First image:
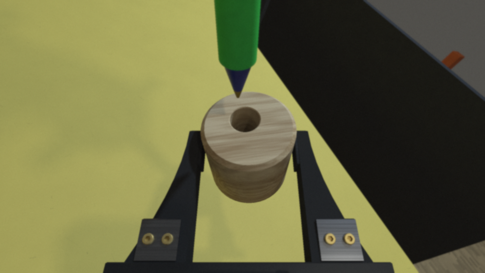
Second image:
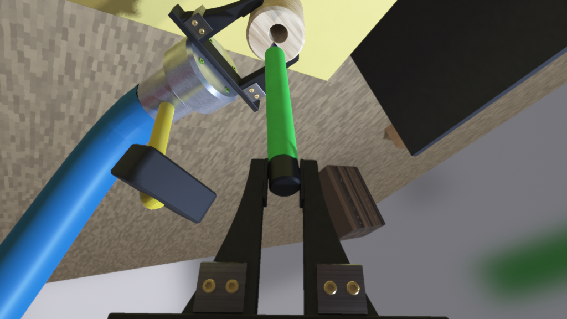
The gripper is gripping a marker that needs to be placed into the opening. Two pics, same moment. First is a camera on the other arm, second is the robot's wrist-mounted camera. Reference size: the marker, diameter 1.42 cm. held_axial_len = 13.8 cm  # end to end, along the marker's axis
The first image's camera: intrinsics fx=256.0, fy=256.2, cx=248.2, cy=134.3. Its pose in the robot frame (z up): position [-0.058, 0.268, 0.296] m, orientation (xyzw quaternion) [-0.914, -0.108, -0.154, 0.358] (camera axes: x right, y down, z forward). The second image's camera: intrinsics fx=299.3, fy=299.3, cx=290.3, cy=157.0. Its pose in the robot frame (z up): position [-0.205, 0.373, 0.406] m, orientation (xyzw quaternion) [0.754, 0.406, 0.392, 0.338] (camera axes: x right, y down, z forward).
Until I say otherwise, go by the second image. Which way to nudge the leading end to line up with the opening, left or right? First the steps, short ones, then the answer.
Leading end at [273, 42], opening at [278, 33]
Gap along the axis ≈ 18.6 mm
Pushed straight in, it lands at [274, 32]
Its miss has a component of 3.7 px left
Scale that way ≈ 1.26 px/mm
Offset = 3.7 / 1.26 = 2.9 mm
So: right
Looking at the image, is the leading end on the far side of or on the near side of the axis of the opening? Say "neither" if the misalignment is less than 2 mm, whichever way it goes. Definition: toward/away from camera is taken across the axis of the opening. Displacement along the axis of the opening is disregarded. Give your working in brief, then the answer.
The second image: leading end at [273, 42], opening at [278, 33]
The first image: leading end at [237, 96], opening at [244, 119]
Let g be the gap along the axis, d the offset away from the second image's camera, and s the offset to the right in the second image
s ≈ -2.9 mm
In the second image it looks 6.6 mm out along the axis: 0.41 g + 0.91 d + 0.01 s = 6.6
In the first image it looks 9.7 mm out along the axis: 0.59 g - 0.52 d + 0.61 s = 9.7
Solving: g = 18.5 mm, d = -1.1 mm
So: neither
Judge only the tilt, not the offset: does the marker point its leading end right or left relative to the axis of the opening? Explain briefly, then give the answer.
Leading end at [273, 42]
50 mm back along its center line: [276, 78]
If it were straight, that would be at [270, 79]
The difference has a component of 6.0 px right
At about 1.58 px/mm, that's 6.0 / 1.58 = 3.8 mm
Its tail end leans asin(3.8 / 50) = 4° that way, so its leading end points left
So: left
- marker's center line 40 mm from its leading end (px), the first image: [237, 4]
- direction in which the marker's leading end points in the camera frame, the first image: [-0.03, 0.60, 0.80]
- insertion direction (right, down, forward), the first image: [0.01, 0.54, 0.84]
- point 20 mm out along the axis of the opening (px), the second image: [277, 45]
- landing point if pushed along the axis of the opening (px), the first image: [239, 121]
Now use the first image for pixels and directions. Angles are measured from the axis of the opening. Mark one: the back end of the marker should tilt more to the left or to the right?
left
